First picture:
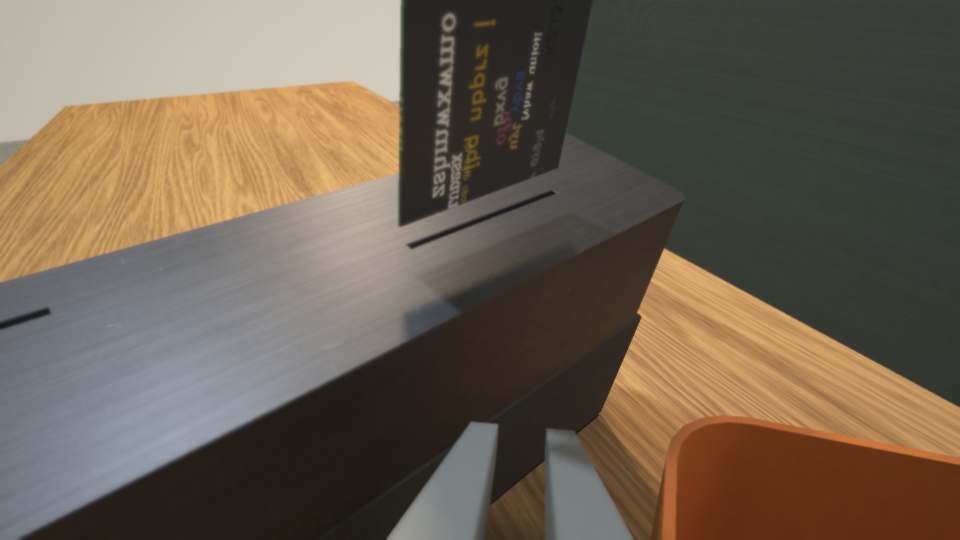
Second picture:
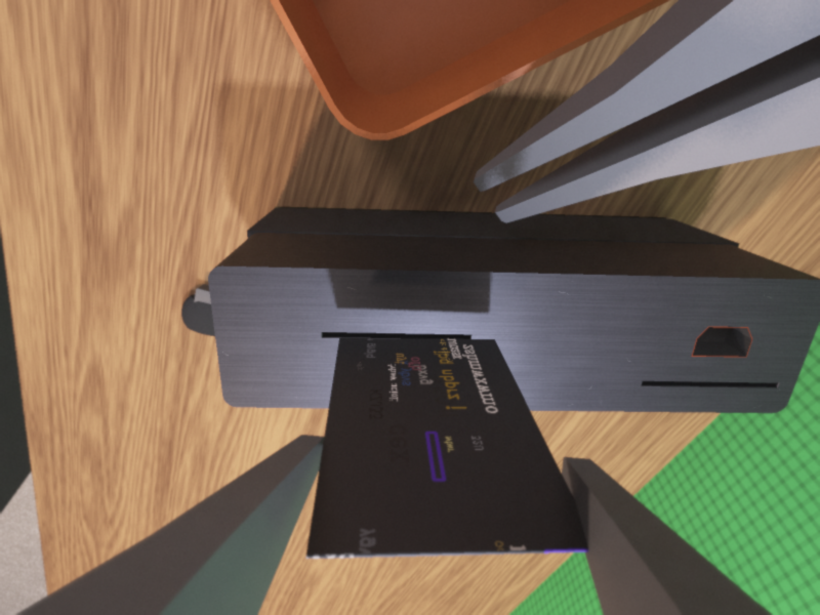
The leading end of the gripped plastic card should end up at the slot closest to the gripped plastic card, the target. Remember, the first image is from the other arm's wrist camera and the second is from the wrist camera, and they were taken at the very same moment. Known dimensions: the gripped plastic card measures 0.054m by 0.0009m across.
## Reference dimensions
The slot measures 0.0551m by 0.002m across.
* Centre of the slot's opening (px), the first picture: (489, 215)
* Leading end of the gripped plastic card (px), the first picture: (487, 194)
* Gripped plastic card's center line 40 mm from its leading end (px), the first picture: (508, 24)
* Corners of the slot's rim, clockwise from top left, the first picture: (407, 243), (551, 190), (556, 192), (412, 248)
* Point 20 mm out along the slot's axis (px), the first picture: (501, 148)
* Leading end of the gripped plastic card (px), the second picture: (417, 339)
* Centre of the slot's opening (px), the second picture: (397, 336)
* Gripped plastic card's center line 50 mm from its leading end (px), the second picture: (433, 430)
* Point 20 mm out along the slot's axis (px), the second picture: (397, 362)
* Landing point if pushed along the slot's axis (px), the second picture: (416, 326)
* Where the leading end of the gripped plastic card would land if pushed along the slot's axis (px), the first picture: (481, 229)
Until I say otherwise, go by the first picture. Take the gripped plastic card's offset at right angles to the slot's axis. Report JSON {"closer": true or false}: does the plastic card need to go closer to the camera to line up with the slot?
{"closer": false}
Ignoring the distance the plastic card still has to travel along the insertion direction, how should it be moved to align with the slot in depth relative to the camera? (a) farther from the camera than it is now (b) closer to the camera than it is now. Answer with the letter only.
a
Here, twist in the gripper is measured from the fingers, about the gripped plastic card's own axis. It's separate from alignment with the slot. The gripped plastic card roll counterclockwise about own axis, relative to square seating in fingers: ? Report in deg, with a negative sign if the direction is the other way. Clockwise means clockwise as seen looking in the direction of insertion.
-1
